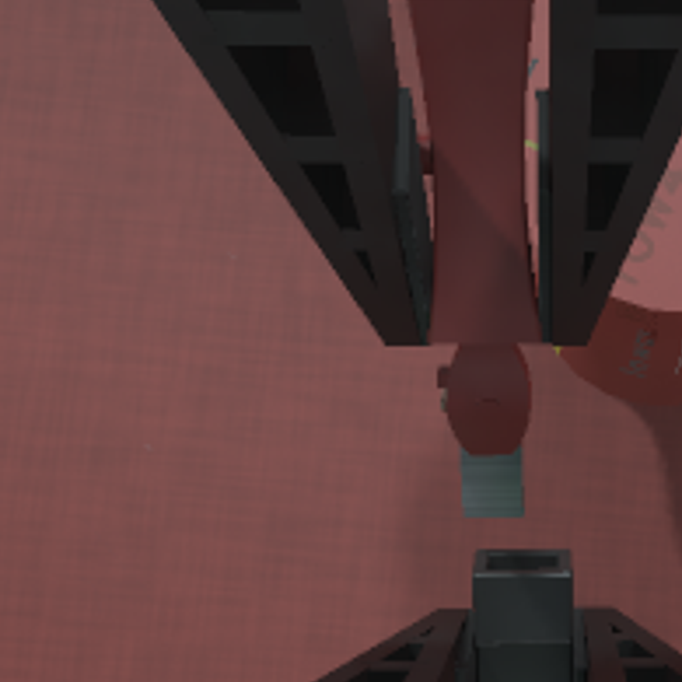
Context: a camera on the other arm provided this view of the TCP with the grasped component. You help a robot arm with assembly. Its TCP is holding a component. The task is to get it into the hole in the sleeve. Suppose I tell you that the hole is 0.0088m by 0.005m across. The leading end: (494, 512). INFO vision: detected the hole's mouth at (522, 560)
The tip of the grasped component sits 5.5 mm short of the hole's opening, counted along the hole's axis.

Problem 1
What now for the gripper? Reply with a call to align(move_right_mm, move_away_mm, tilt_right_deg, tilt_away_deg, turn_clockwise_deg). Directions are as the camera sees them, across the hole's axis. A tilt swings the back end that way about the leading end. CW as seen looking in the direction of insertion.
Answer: align(3.5, -3.2, 0, 3, 0)
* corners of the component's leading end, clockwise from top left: (464, 506), (524, 506), (524, 517), (463, 518)
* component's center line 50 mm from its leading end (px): (476, 87)
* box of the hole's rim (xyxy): [487, 553, 557, 568]
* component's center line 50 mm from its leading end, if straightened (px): (479, 86)
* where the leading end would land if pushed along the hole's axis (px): (495, 552)
